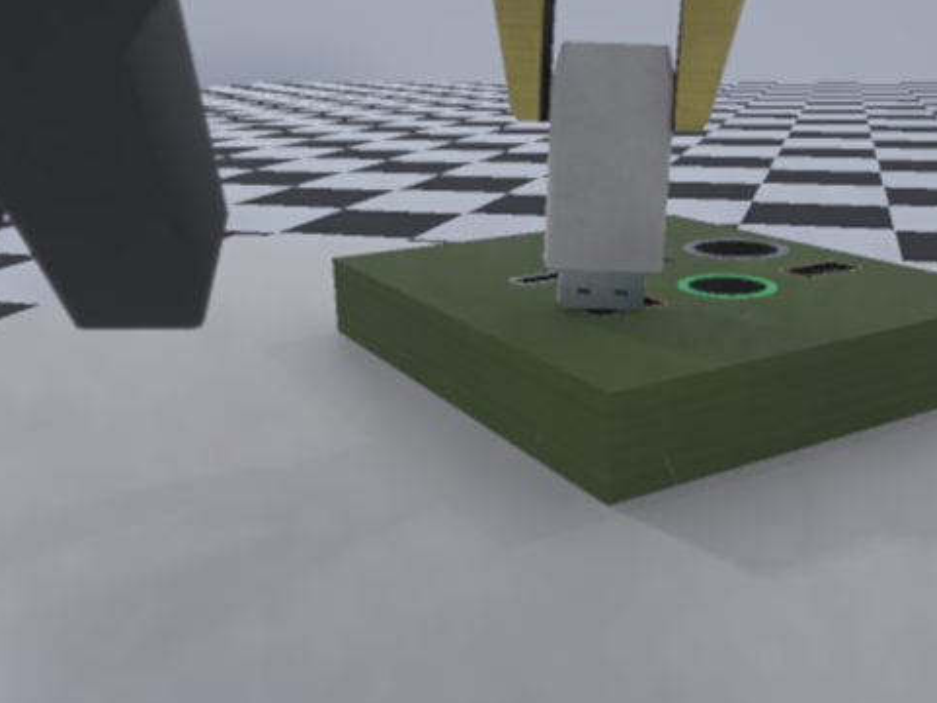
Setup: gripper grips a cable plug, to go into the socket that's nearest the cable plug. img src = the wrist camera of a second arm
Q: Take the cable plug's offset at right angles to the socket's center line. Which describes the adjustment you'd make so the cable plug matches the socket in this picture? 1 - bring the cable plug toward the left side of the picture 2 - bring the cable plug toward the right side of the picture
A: 2

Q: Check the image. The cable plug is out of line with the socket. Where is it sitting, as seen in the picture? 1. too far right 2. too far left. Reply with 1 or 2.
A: 2

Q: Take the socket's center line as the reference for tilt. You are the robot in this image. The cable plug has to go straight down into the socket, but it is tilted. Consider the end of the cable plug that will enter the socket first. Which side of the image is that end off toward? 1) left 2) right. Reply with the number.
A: 1

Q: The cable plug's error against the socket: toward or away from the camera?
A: Toward

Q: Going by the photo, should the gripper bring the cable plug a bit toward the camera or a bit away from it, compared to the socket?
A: A bit away from the camera, 2.5 mm.
